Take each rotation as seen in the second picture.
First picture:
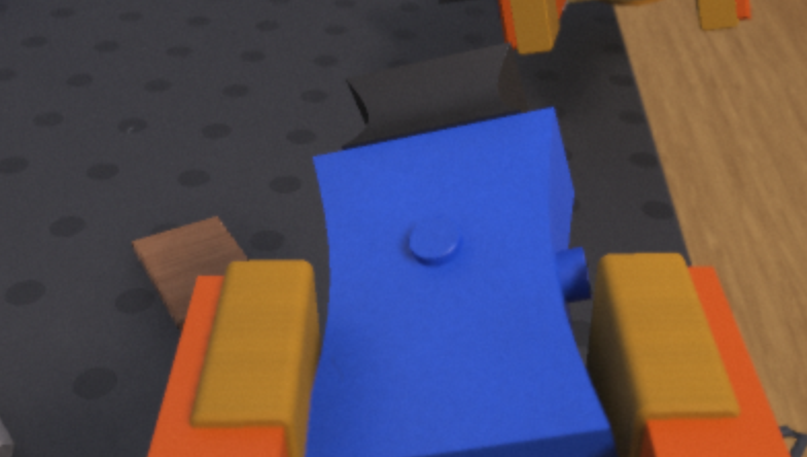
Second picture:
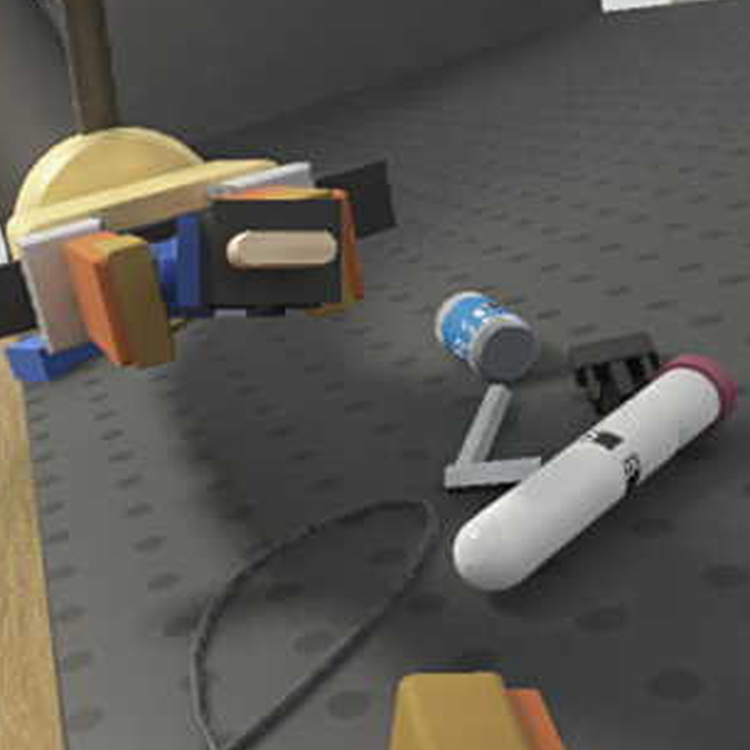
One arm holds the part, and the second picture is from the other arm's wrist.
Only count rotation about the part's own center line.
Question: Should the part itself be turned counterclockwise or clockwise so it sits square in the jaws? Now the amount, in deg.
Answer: counterclockwise, 15°
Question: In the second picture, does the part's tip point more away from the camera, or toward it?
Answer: toward
